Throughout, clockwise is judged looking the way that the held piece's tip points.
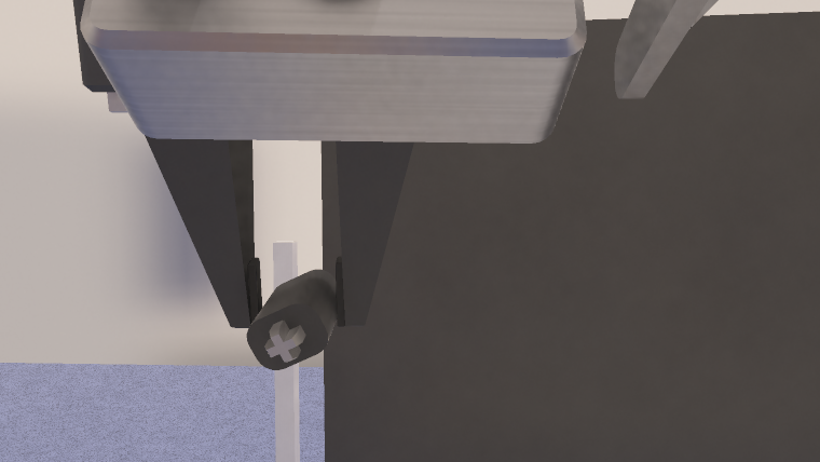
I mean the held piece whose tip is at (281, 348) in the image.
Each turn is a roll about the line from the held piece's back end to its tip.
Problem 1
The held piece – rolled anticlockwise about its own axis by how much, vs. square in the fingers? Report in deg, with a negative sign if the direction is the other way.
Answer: -26
